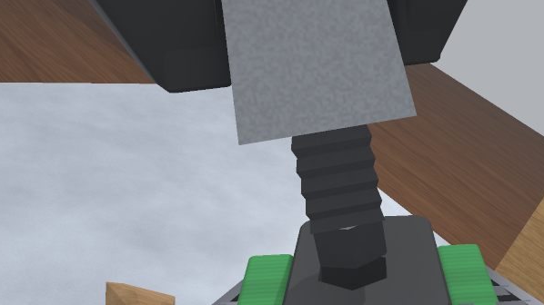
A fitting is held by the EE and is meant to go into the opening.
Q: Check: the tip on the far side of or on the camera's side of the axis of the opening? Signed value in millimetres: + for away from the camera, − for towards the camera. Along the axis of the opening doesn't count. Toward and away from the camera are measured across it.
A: -0.1

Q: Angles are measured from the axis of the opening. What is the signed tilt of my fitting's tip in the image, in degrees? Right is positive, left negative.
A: 6.5°

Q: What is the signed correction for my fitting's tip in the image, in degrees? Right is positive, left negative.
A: -6.5°

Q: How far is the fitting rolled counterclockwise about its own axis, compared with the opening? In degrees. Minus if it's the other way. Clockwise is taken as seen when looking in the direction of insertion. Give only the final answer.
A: 6.2

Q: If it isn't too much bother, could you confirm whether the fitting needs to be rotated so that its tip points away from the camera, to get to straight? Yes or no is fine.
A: Yes
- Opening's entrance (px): (353, 268)
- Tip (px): (352, 252)
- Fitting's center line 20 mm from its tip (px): (329, 130)
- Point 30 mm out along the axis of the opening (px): (341, 82)
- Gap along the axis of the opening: 3.1 mm
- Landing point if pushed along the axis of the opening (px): (353, 269)
